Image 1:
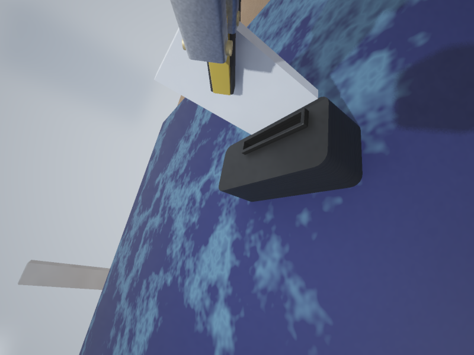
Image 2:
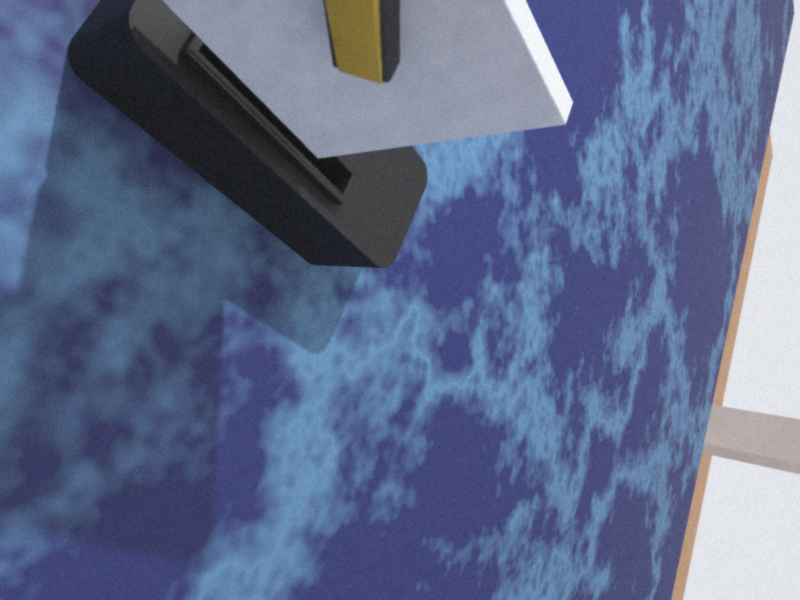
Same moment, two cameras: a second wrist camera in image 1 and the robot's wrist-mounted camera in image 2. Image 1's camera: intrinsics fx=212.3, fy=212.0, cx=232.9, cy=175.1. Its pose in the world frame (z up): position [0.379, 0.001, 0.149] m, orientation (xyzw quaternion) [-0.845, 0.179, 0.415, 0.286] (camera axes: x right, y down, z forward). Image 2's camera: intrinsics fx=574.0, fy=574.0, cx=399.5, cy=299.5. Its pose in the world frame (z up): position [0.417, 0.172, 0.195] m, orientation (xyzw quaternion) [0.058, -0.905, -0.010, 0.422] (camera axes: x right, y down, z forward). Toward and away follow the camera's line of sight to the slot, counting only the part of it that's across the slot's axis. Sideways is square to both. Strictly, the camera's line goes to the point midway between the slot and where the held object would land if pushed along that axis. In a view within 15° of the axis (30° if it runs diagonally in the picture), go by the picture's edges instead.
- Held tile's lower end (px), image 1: [279, 116]
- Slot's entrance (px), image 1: [267, 133]
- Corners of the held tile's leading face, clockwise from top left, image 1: [252, 128], [318, 90], [318, 98], [251, 134]
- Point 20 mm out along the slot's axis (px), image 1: [246, 120]
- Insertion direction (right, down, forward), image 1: [0.80, 0.34, 0.49]
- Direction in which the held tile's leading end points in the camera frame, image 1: [0.80, 0.34, 0.49]
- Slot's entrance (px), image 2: [286, 120]
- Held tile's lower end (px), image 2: [251, 76]
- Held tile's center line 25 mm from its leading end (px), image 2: [317, 56]
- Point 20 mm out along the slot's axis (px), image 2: [335, 110]
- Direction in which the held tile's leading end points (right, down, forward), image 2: [-0.76, -0.07, 0.64]
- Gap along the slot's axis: 7 mm
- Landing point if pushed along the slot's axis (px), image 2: [235, 81]
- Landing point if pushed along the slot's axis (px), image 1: [286, 120]
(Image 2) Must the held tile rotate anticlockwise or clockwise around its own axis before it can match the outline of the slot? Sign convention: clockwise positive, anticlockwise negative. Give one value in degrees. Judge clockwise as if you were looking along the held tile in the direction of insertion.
0
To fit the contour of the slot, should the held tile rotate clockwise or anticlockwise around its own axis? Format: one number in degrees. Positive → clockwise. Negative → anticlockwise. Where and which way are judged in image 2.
0
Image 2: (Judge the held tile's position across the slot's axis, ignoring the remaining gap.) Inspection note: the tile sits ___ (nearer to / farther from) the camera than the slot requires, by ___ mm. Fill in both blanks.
Nearer to, 12 mm
